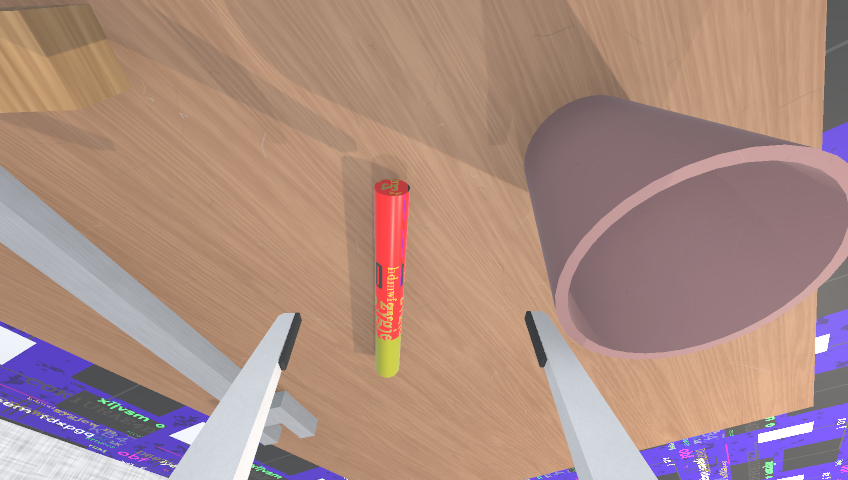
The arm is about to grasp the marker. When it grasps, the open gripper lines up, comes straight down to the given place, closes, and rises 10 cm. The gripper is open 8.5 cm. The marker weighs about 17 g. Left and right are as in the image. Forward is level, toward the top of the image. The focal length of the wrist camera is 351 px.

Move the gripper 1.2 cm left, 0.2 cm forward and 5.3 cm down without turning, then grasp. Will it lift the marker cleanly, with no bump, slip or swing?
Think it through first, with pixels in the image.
Open fingertips: [303, 229] and [475, 229]
Their height above the table: 0.7 cm
Way in: clear.
The fingers overlap it by 0.9 cm from their tips.
Width at the pads: 1.5 cm
Once gripped, the pads press on it head-on.
Weight: about 17 g
Center of mass: [389, 296], 4.6 cm horizontally from the middle of where it's gripped
The pads can hold that.
Answer: Yes.

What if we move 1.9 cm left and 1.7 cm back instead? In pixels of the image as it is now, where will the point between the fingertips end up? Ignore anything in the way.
[368, 343]

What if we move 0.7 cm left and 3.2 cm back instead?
[399, 364]

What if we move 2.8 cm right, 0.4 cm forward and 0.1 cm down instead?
[486, 304]

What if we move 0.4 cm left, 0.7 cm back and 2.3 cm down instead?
[404, 286]

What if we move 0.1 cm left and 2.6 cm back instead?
[412, 356]

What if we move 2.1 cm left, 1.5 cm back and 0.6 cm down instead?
[365, 328]
